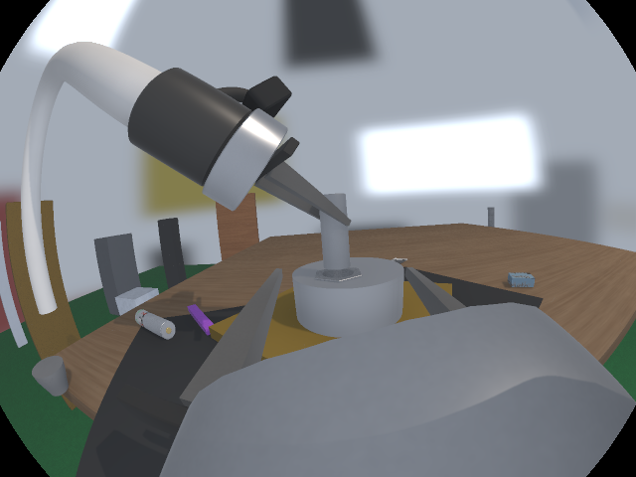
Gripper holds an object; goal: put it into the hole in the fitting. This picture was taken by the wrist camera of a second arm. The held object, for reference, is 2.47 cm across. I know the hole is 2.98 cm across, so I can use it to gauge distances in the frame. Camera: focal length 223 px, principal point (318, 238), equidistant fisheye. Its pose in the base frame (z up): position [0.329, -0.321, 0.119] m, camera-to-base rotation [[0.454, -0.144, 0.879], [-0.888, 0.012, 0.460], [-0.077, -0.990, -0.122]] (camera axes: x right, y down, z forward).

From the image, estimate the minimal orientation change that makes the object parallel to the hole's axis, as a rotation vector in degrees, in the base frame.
[0, 0, 0]
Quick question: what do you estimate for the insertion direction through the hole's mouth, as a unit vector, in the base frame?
[0.00, 0.00, -1.00]
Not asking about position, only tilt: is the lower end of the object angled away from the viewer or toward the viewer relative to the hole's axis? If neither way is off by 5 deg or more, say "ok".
ok
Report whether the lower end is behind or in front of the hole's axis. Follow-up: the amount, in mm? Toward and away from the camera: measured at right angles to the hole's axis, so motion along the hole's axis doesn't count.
Unclear from this view: somewhere between 13.0 mm in front and 1.0 mm behind. I'd look again from closer, or from another side.
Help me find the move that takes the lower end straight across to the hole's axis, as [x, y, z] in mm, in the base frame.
[1.6, 0.0, 0.0]
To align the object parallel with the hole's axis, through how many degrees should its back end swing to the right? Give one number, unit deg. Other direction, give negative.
0.0
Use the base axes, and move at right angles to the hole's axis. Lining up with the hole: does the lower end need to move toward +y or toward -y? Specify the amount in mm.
0.0 mm
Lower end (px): (336, 266)
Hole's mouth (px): (338, 273)
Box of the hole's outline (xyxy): [322, 268, 353, 277]
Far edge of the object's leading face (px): (336, 263)
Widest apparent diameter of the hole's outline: 32 px
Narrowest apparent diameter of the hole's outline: 9 px
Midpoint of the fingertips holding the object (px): (340, 223)
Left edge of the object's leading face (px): (323, 267)
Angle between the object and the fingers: 55.0 deg
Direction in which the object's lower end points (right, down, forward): [0.08, 0.99, 0.12]
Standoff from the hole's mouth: 6.9 mm
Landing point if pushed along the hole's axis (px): (337, 273)
